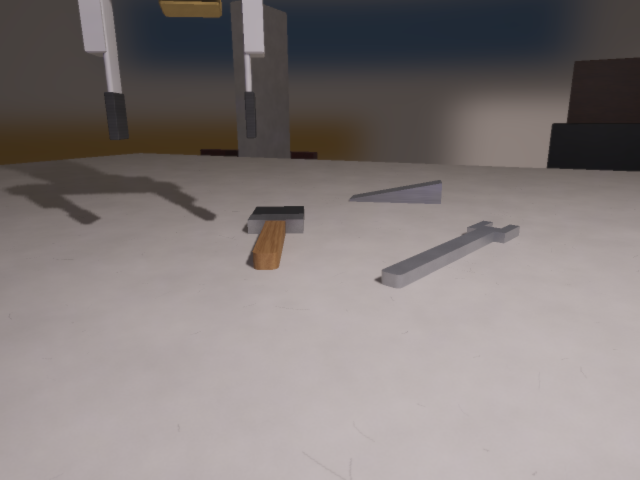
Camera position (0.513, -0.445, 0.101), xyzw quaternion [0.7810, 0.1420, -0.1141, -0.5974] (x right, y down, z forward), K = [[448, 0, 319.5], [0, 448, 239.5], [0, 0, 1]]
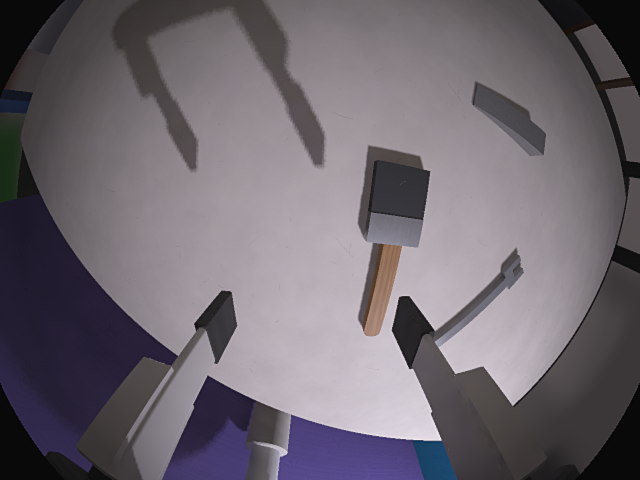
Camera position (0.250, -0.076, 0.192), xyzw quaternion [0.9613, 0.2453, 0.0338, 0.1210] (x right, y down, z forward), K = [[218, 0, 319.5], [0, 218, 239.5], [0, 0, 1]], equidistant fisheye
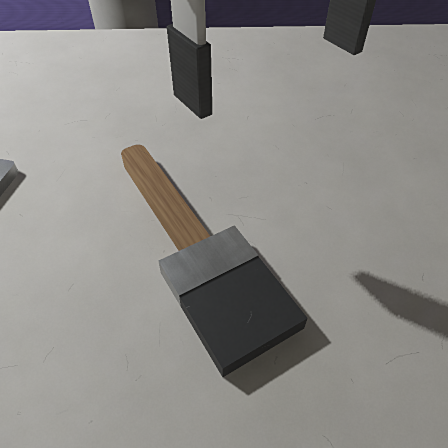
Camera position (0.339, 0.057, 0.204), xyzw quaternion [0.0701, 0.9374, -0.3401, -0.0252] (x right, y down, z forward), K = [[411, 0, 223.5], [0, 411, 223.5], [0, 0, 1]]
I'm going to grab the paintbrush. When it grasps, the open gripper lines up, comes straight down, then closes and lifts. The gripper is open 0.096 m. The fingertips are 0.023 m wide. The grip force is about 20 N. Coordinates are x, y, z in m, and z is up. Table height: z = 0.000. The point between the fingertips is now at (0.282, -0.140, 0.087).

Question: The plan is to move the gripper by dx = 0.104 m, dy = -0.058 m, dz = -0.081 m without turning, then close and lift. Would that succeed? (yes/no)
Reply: no

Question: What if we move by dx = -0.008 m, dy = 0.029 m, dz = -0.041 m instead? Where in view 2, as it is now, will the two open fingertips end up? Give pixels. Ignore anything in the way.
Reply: (258, 244) and (391, 248)

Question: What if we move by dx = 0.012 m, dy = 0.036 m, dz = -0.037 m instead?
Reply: (285, 251) and (417, 254)

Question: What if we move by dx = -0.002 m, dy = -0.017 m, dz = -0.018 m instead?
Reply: (233, 311) and (370, 317)

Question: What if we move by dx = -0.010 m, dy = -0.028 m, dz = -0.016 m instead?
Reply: (218, 318) and (352, 327)

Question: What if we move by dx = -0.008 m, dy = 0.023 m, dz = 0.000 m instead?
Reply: (234, 274) and (406, 278)

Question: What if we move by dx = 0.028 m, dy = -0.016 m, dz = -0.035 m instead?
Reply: (276, 317) and (396, 317)

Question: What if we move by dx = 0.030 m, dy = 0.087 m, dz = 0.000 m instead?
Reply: (355, 201) and (498, 215)
